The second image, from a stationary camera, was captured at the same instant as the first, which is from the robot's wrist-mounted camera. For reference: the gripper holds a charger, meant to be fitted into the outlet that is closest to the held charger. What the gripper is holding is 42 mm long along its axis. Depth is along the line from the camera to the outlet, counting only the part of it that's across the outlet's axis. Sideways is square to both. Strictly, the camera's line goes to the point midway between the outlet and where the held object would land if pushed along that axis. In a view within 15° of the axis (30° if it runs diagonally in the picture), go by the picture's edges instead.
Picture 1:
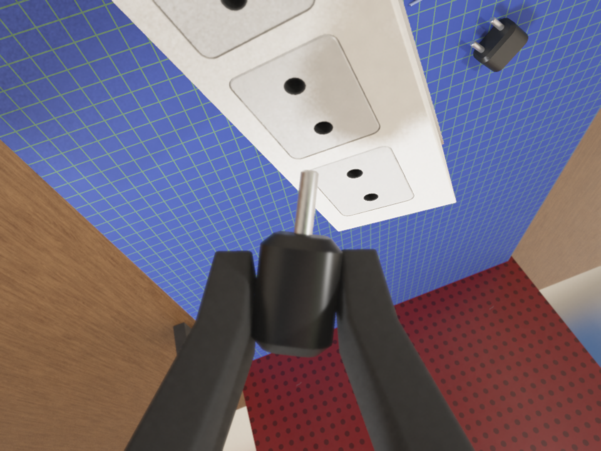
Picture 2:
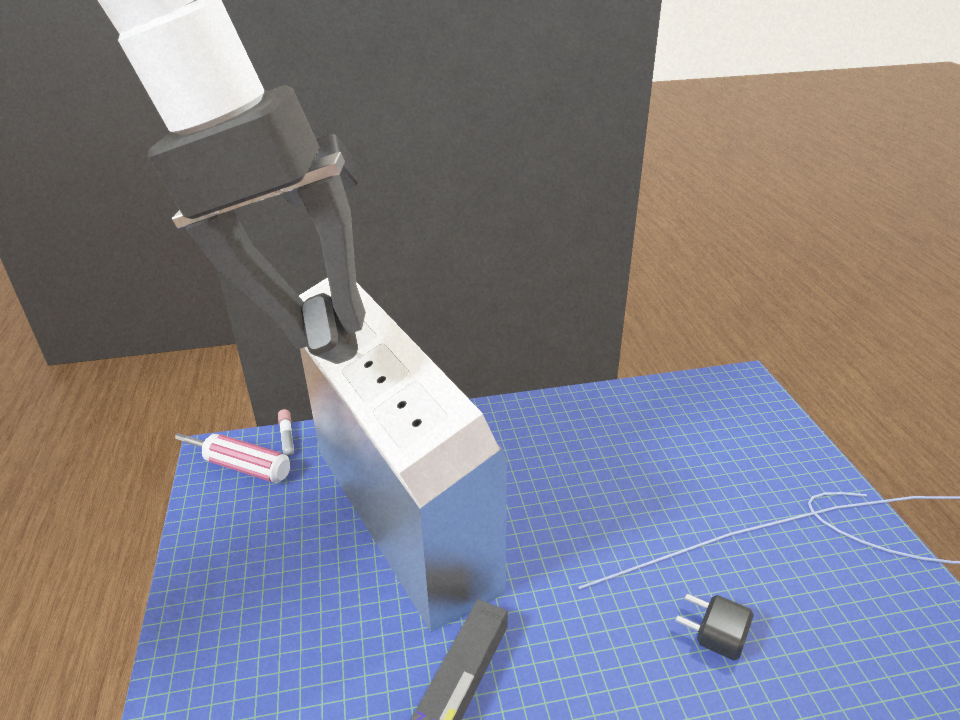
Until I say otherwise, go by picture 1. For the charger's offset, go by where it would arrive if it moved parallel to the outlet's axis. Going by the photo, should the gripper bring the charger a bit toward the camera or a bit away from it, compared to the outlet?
A bit away from the camera, 2 mm.

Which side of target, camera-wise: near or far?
Near.

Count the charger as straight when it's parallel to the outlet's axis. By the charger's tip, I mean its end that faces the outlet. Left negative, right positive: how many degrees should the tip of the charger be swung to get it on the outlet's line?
-9°

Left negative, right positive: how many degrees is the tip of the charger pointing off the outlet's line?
9°

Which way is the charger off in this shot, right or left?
It's off to the left.

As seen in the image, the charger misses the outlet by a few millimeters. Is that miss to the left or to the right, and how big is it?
To the left, 1 mm

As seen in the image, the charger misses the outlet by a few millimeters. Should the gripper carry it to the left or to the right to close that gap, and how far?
To the right, 1 mm

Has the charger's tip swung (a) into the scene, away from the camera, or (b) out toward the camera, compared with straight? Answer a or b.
b

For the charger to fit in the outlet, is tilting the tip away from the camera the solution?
Yes

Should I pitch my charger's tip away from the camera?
Yes.
